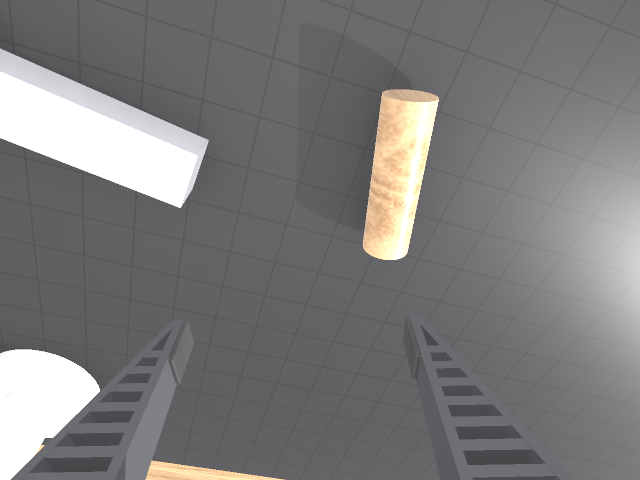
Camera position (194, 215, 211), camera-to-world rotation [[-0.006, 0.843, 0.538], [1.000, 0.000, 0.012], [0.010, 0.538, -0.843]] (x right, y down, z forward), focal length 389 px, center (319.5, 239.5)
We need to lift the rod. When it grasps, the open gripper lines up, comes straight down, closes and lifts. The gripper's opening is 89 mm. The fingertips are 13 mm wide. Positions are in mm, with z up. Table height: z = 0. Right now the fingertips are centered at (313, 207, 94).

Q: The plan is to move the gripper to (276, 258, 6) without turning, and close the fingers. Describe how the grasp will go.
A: It's held firmly, and lifts cleanly.

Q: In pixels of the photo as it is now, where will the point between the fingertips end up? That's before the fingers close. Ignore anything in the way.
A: (393, 165)

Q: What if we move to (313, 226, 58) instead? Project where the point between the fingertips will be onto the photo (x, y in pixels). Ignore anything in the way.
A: (338, 276)

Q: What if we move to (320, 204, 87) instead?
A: (291, 327)

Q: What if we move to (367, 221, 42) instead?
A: (325, 330)

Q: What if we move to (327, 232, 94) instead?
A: (355, 352)

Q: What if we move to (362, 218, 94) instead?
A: (322, 401)

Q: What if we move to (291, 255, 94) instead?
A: (418, 288)

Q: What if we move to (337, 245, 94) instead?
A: (383, 366)

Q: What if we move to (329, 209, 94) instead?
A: (302, 354)
